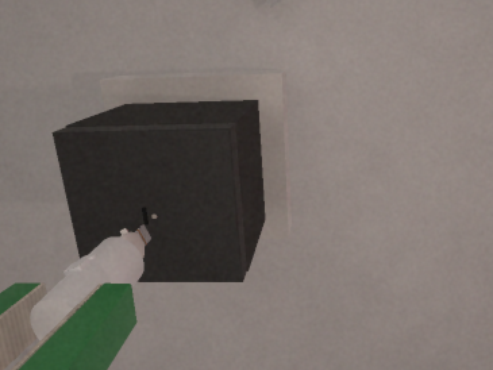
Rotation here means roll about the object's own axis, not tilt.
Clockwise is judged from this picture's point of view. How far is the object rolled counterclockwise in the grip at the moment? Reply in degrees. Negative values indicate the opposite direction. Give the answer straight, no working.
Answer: 20

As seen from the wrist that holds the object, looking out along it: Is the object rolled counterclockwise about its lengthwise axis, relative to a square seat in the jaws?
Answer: yes
